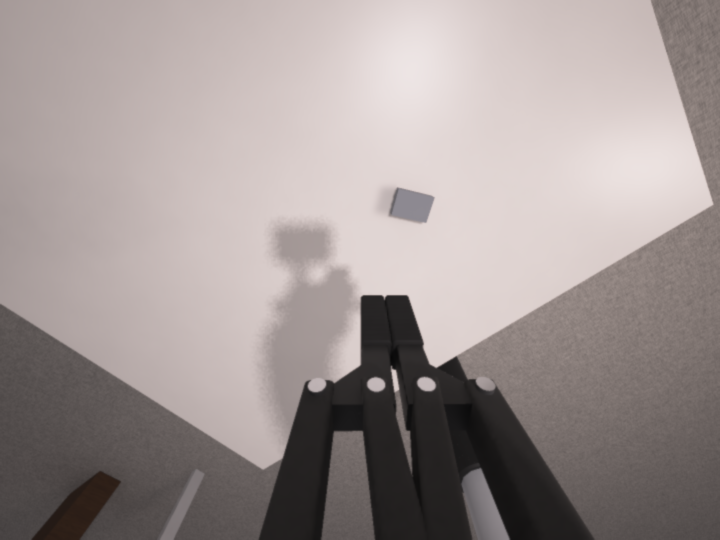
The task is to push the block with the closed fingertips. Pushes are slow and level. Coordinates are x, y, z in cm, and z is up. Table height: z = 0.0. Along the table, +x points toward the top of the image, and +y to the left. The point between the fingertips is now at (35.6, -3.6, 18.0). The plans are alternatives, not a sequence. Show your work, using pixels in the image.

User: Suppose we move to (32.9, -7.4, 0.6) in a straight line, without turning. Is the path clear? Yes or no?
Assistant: Path of the gripper's tip: (384, 307) to (405, 241)
Height above the table: 18.0 cm to 0.6 cm
Nothing is in the way.
Answer: Yes

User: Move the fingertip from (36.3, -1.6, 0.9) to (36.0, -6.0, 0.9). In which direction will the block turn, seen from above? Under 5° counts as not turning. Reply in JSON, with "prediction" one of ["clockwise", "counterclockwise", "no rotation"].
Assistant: Center of mass: (411, 205)
Path: (350, 210) to (394, 213)
Looking along the push, its line passes 0.9 cm right of the center of mass.
Pushing on the right turns it counterclockwise.
Answer: {"prediction": "counterclockwise"}

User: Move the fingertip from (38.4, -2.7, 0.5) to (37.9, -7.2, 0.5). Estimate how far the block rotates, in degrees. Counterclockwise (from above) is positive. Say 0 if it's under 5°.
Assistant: Center of mass: (411, 205)
Path: (361, 187) to (407, 193)
Looking along the push, its line passes 1.0 cm left of the center of mass.
Pushing on the left turns it clockwise.
Answer: -27

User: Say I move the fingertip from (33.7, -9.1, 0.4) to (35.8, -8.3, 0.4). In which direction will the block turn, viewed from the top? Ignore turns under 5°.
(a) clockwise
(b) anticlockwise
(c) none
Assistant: Center of mass: (411, 205)
Path: (421, 234) to (415, 214)
Looking along the push, its line passes 0.1 cm right of the center of mass.
The fingertip meets that side 34° from head-on, so it slides along it, and the force ends up right of the center of mass.
That turns it counterclockwise.
Answer: b
